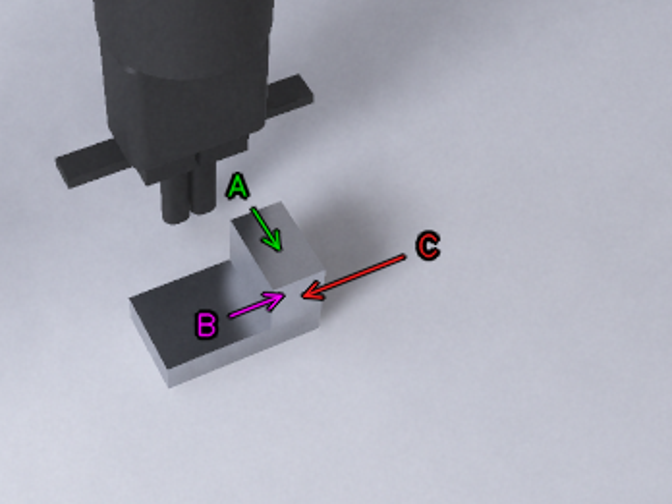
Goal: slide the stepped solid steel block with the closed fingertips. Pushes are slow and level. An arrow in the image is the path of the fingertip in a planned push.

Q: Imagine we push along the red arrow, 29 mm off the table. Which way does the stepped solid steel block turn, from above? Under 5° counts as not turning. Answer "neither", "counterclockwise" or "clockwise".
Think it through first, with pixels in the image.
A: The push goes from [403, 256] to [304, 295].
In the image, it goes mostly left.
The center of mass is at [243, 294]. Projected to the push's height, it's at [244, 278].
The push's line passes below the center of mass.
Pushing left, below the center of mass, turns it clockwise.
Answer: clockwise
